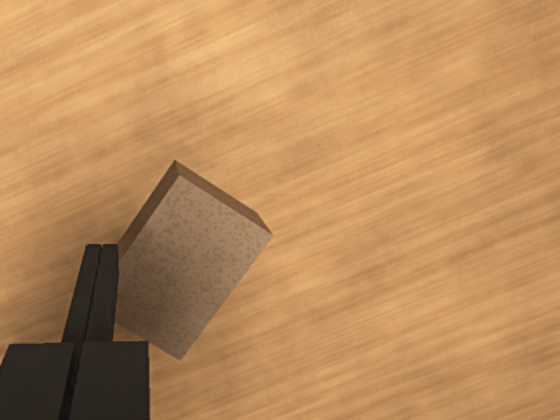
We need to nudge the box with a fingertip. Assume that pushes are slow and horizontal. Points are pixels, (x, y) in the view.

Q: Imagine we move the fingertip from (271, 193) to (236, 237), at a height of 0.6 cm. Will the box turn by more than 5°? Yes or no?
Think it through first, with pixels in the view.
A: In the view, it goes mostly down.
The center of mass is at (177, 257). Projected to the push's height, it's at (175, 248).
The push's line passes right of the center of mass.
Pushing down, right of the center of mass, turns it clockwise.
Answer: Yes
